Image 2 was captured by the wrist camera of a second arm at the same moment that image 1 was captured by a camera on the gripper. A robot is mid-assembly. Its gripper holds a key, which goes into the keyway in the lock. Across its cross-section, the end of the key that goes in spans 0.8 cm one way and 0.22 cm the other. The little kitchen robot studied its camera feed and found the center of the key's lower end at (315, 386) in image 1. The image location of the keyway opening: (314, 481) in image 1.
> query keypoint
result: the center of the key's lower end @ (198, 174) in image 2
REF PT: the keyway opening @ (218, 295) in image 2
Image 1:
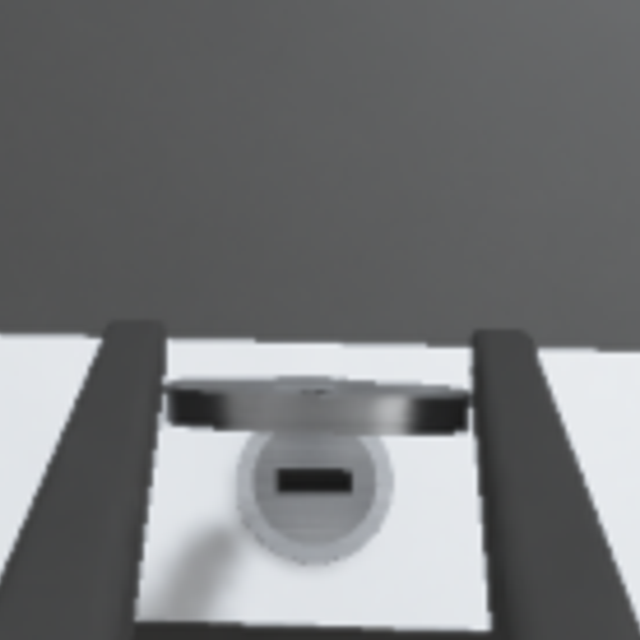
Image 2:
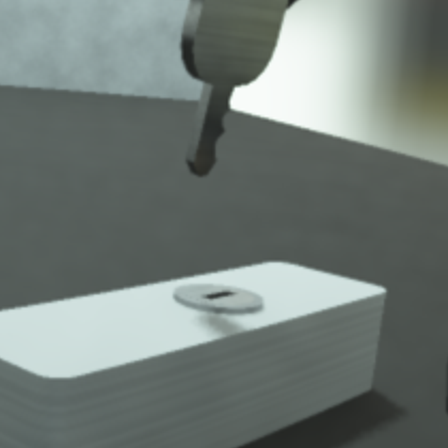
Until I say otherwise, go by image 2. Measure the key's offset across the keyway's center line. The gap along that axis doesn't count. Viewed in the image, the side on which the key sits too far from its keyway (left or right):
Left
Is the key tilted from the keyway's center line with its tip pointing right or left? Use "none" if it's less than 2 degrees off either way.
left
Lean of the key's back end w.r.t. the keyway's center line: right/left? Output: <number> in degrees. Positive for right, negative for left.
+7
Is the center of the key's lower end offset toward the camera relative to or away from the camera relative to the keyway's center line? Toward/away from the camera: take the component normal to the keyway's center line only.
away
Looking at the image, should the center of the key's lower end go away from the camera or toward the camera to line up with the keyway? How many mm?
5 mm toward
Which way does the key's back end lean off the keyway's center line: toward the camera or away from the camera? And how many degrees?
5 degrees toward
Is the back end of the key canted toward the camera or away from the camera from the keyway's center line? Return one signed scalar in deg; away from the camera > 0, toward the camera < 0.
-5
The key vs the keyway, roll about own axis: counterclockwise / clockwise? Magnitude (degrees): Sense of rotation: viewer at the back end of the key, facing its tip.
0 degrees
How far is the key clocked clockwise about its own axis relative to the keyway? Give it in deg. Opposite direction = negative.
0
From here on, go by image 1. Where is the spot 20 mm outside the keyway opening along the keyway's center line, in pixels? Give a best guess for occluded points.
(315, 467)
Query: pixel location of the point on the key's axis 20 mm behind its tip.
(316, 397)
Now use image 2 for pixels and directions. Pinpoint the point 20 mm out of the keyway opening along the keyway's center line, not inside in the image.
(230, 195)
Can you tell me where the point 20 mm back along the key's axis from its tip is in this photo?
(222, 76)
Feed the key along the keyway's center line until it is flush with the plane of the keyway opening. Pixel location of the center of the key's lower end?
(186, 286)
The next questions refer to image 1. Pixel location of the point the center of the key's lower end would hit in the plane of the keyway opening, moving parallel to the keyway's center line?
(315, 409)
